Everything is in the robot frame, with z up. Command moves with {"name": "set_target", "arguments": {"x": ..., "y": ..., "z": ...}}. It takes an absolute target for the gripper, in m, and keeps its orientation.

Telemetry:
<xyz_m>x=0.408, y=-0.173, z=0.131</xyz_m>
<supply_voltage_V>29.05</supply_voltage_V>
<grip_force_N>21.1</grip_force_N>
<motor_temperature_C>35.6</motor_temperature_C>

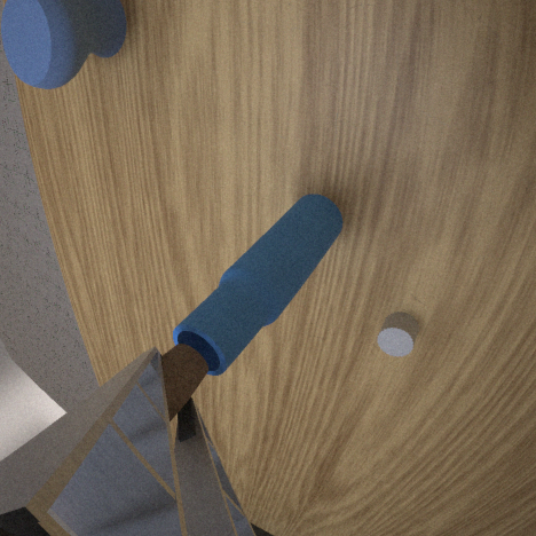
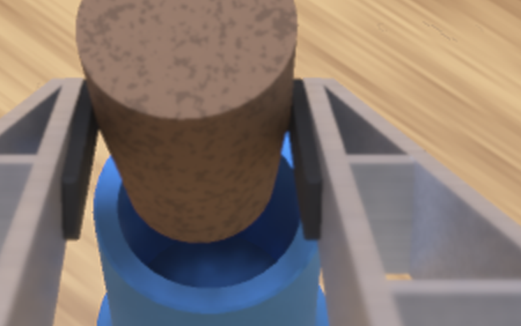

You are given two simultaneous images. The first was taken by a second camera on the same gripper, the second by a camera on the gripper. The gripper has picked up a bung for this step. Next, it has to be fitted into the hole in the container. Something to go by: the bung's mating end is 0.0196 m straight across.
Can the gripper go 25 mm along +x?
{"name": "set_target", "arguments": {"x": 0.433, "y": -0.173, "z": 0.131}}
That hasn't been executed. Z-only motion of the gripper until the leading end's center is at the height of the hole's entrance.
{"name": "set_target", "arguments": {"x": 0.408, "y": -0.173, "z": 0.128}}
